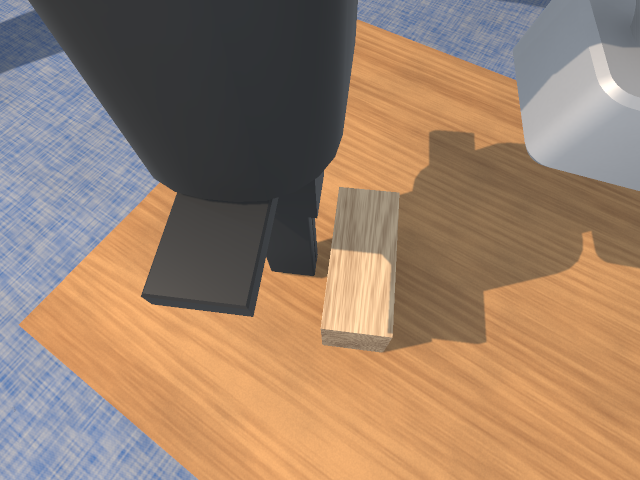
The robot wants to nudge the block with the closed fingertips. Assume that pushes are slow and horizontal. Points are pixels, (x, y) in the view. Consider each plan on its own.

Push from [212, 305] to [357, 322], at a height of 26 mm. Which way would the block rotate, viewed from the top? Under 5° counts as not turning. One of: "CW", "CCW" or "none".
CCW

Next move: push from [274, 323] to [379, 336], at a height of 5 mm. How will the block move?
It slides, and turns counterclockwise by about 45° (seen from above).

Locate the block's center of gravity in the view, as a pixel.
[360, 269]

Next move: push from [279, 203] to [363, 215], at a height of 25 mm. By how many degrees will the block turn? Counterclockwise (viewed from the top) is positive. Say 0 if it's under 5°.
-32

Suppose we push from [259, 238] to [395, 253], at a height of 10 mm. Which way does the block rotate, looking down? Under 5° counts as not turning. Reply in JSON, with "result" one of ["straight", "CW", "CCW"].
{"result": "CW"}

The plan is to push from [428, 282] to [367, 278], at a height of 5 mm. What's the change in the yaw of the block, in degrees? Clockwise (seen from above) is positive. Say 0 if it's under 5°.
0

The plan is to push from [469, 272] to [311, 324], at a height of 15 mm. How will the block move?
It slides, and turns clockwise by about 50° (seen from above).

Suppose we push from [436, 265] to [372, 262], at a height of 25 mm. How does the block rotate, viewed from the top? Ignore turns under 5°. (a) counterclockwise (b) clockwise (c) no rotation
c

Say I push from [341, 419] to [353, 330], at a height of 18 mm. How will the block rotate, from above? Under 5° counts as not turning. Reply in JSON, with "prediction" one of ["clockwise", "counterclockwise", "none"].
{"prediction": "none"}

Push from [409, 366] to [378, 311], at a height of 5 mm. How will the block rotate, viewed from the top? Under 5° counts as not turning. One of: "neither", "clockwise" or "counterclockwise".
clockwise
